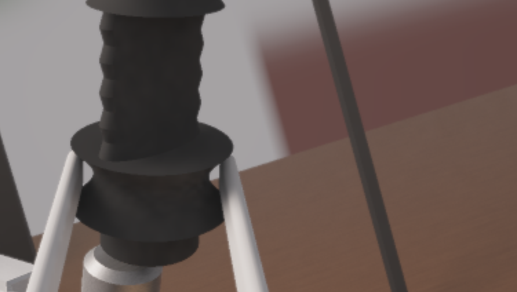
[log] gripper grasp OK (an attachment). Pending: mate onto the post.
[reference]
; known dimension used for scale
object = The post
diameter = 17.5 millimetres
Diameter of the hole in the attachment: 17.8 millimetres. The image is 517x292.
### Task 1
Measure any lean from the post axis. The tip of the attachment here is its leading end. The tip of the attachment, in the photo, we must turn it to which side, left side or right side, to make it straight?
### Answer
left
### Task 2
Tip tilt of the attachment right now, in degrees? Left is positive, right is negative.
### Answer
-4.2°
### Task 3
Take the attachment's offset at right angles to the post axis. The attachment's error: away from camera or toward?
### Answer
Away from the camera.
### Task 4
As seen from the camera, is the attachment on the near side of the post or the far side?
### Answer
far
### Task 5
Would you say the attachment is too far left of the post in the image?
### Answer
No
